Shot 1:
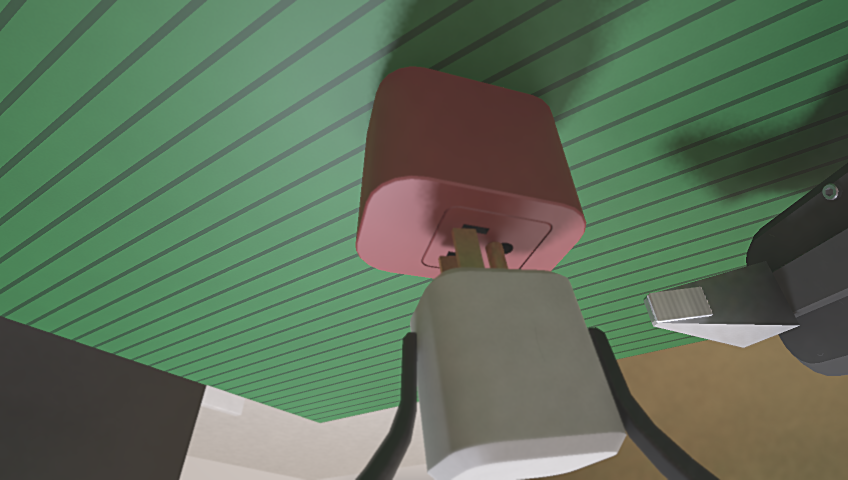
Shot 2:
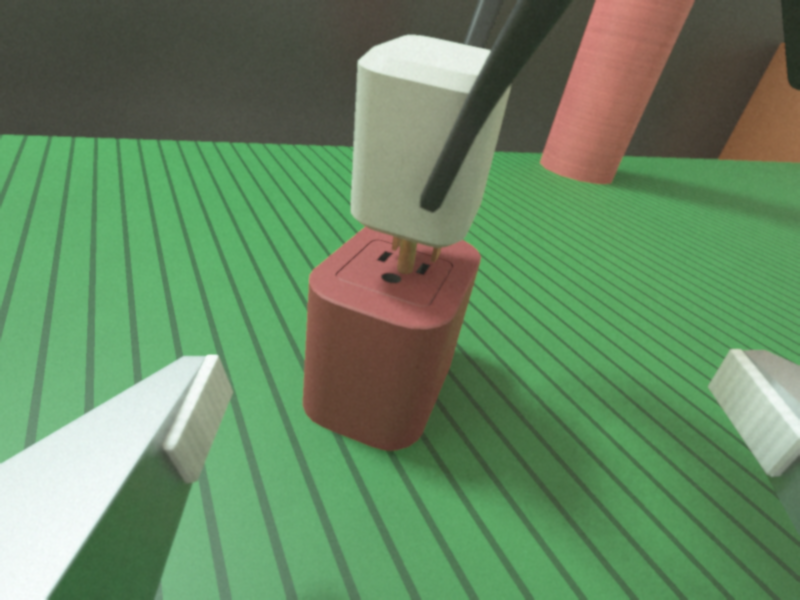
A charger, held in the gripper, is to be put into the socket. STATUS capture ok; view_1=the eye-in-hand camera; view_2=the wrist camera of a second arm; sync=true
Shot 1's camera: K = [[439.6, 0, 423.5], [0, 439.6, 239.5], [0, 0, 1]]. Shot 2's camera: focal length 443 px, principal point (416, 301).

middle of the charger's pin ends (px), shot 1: (473, 244)
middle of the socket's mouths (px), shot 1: (483, 245)
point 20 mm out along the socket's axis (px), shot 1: (491, 308)
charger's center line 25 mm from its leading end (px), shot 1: (493, 327)
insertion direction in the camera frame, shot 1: [-0.01, -0.79, 0.61]
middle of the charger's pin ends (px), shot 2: (411, 260)
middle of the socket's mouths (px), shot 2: (398, 269)
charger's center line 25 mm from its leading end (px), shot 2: (423, 183)
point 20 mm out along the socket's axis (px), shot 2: (409, 206)
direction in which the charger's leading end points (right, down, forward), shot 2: [-0.14, 0.77, 0.63]
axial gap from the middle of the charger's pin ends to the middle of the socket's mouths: 2.0 mm
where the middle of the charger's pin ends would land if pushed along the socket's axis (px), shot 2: (409, 266)
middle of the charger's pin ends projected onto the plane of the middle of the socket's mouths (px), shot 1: (472, 238)
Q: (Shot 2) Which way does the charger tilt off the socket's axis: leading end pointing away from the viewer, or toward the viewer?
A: away
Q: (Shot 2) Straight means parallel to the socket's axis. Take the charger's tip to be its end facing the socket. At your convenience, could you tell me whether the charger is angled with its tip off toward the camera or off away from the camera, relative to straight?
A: Away
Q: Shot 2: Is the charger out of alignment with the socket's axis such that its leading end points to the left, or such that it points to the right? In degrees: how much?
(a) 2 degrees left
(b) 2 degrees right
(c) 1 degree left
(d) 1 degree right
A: b
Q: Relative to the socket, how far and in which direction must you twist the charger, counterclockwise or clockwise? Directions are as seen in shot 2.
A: Twist it 2° clockwise.
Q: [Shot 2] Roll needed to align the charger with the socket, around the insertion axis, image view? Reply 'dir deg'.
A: cw 2
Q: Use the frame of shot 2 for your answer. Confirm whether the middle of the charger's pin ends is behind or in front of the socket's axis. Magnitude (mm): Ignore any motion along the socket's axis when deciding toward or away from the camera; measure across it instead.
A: 3.5 mm behind
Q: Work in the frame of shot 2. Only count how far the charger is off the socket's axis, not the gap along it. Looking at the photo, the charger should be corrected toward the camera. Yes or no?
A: Yes
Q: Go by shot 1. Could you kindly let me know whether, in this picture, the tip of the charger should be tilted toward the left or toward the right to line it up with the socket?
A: The tip should be tilted toward the right.
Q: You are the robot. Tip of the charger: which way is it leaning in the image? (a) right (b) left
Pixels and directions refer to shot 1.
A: b
